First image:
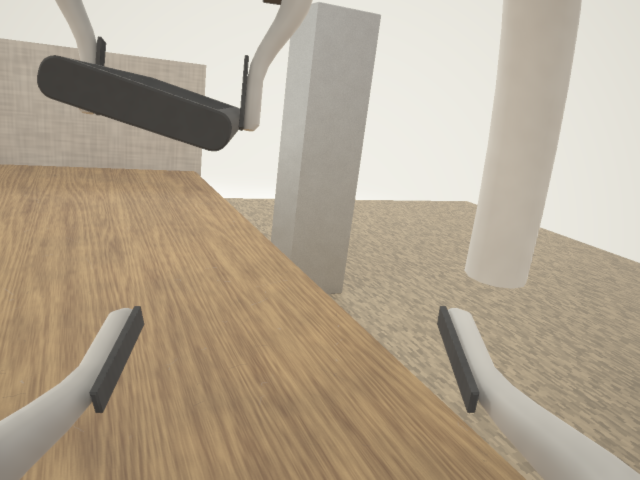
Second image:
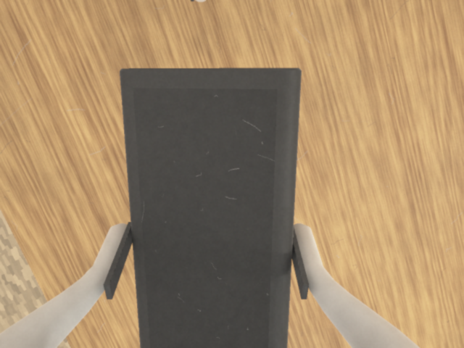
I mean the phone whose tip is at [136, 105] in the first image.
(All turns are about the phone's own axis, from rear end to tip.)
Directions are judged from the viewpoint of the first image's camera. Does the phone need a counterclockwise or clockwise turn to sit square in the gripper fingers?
counterclockwise

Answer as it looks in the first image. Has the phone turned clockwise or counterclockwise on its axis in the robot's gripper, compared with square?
clockwise

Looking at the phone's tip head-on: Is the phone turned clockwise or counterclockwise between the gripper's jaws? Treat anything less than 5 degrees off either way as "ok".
clockwise

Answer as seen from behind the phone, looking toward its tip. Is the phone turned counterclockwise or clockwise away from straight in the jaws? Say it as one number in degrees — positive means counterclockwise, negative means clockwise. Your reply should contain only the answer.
13
